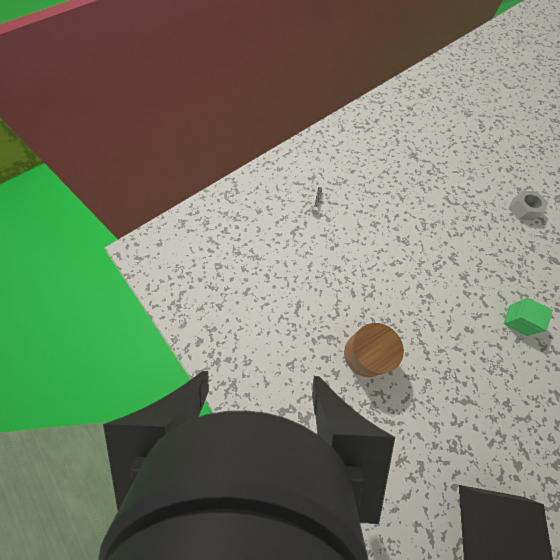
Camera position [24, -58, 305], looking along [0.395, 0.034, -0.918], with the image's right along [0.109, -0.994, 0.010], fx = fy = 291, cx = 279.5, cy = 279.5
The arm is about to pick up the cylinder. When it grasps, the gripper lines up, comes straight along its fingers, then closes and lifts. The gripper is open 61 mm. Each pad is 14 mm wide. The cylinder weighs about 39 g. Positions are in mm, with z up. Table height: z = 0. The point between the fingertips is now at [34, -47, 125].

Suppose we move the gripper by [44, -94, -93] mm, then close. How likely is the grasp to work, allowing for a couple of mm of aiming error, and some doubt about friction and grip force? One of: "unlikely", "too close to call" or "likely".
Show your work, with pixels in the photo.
Open fingertips: [339, 351] and [405, 354]
Their height above the table: 32 mm
Way in: clear.
The fingers overlap it by 18 mm from their tips.
Width at the pads: 44 mm
Once gripped, the pads press on it head-on.
Weight: about 39 g
Center of mass: [371, 350]
The pads can hold that.
Answer: likely
